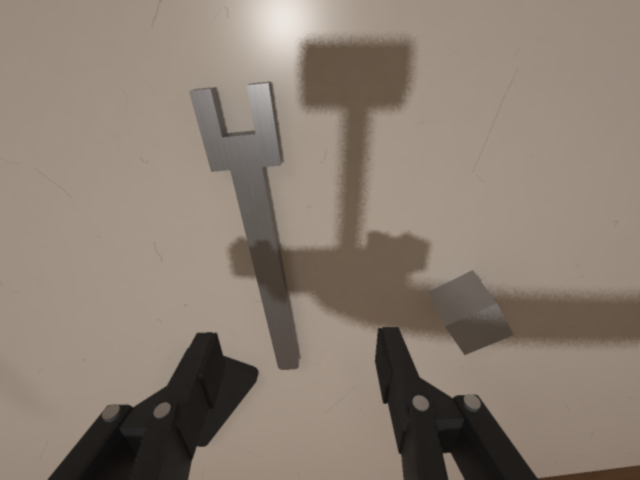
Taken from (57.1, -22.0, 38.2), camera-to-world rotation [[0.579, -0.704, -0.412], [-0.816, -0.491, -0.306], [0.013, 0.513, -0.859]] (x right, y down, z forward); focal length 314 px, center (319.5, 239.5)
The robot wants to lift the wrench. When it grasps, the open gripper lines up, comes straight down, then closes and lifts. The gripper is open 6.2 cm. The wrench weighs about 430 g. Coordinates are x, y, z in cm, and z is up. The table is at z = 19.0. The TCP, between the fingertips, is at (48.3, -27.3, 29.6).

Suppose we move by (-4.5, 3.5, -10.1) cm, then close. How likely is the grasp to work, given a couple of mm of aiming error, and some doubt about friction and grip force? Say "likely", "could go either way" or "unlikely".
unlikely
